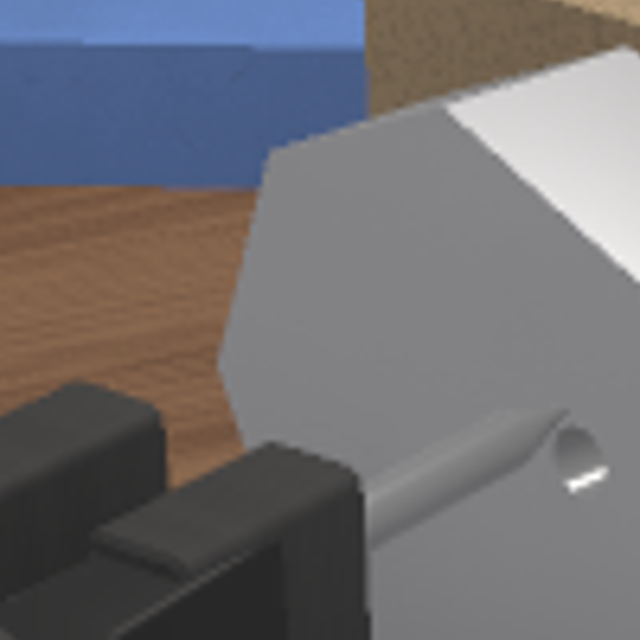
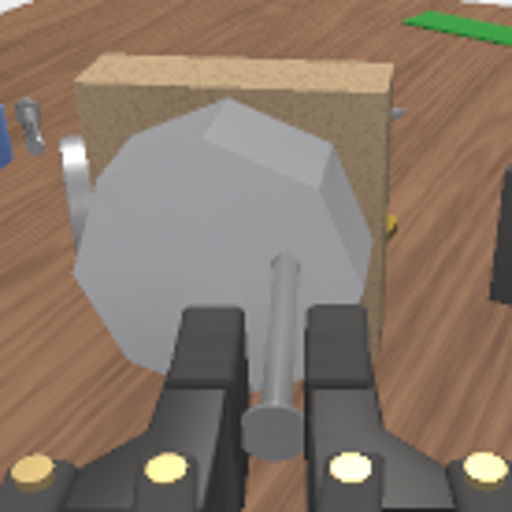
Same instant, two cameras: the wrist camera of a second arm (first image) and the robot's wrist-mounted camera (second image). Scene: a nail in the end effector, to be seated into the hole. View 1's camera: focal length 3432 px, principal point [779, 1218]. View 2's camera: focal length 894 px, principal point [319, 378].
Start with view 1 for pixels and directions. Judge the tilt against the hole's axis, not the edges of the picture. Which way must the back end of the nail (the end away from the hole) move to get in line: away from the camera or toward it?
Away from the camera
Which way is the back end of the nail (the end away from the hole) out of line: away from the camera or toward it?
Toward it
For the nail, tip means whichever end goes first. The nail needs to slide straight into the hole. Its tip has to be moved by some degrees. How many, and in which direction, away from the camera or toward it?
6.0 degrees, toward the camera.
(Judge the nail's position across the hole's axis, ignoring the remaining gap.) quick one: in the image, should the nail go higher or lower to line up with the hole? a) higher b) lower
b
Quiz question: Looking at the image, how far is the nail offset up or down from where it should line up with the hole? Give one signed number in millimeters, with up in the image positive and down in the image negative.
+4 mm
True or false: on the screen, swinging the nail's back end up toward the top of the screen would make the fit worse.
False
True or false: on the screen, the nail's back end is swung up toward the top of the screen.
False
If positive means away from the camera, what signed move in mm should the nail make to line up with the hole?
+4 mm
